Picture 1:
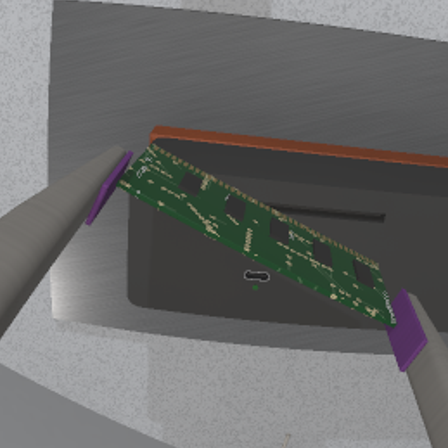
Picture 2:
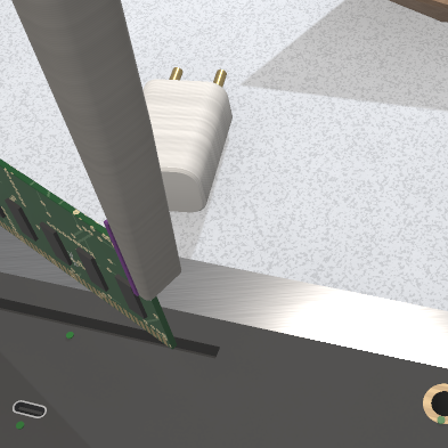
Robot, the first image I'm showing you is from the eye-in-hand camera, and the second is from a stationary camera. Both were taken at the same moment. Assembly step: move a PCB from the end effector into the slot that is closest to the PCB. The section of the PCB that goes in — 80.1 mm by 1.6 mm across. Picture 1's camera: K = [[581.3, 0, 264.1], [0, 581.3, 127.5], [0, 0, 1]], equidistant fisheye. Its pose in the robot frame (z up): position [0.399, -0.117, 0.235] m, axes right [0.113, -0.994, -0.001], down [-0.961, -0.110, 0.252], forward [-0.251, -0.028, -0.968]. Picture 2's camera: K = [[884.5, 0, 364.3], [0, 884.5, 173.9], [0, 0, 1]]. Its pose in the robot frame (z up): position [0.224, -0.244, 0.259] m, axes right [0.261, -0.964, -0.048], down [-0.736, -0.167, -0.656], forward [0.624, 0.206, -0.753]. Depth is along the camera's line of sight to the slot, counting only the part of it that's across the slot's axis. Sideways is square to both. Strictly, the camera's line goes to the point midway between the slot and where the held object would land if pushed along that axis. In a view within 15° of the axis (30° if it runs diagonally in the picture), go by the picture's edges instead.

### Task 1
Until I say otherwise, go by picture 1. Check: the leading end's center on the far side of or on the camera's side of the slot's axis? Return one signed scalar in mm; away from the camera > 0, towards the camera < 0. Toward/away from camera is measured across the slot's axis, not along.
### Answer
-6
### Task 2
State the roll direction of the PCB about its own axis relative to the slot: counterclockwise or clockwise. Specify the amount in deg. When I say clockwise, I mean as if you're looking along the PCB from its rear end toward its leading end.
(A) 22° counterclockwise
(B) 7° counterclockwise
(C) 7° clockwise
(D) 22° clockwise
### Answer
D
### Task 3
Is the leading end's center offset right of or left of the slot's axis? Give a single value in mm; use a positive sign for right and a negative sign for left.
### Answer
0
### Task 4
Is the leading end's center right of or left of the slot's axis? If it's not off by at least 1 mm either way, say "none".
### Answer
none
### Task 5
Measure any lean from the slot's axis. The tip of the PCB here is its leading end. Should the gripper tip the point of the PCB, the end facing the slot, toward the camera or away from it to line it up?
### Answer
Toward the camera
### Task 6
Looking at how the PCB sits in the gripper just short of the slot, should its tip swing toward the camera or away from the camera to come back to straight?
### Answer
Its tip should swing 2° toward the camera.
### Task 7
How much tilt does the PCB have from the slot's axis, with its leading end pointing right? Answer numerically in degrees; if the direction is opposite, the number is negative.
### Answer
2
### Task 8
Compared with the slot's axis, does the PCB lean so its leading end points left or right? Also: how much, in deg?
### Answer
right, 2°
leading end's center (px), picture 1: (266, 207)
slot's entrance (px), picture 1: (265, 207)
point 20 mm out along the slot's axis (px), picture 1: (265, 232)
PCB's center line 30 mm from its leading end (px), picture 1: (262, 247)
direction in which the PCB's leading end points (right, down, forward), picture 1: [0.03, -0.22, 0.98]
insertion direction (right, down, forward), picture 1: [0.00, -0.25, 0.97]
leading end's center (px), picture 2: (70, 272)
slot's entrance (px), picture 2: (78, 321)
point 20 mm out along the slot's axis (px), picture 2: (55, 279)
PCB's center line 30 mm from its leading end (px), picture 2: (31, 197)
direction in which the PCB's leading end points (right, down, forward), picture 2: [0.07, 0.69, 0.72]
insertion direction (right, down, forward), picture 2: [0.05, 0.66, 0.75]
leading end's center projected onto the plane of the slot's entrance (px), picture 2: (86, 303)
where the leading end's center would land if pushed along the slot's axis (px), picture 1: (266, 190)
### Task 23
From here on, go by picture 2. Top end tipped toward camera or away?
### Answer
away
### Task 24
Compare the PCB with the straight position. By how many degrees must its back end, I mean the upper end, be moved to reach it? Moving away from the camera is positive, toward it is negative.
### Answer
-3°
